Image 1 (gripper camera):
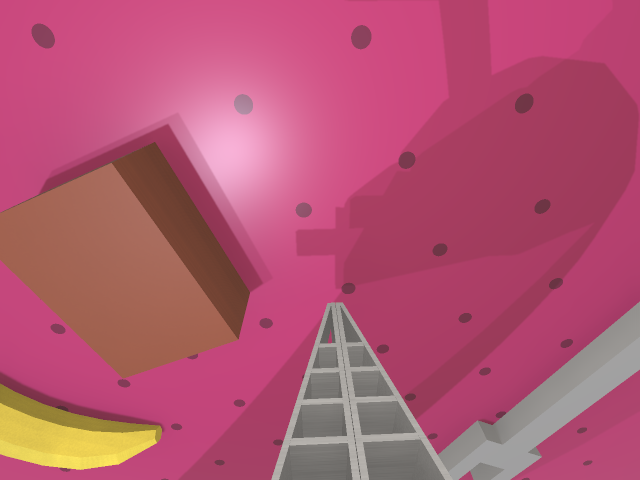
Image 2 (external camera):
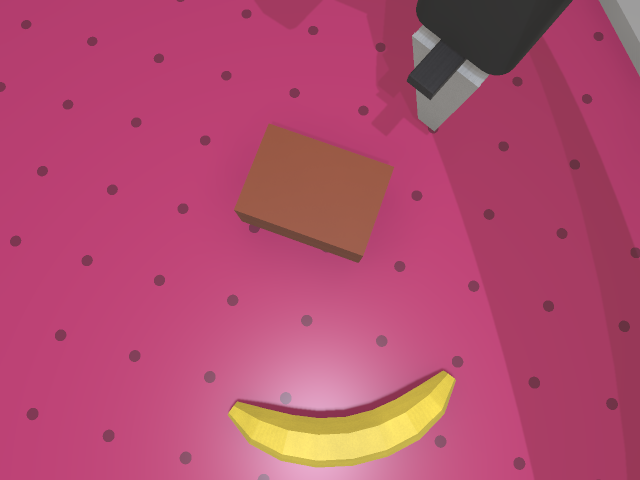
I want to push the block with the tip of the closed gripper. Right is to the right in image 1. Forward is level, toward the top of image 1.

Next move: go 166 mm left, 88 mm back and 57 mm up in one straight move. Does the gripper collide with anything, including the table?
No.
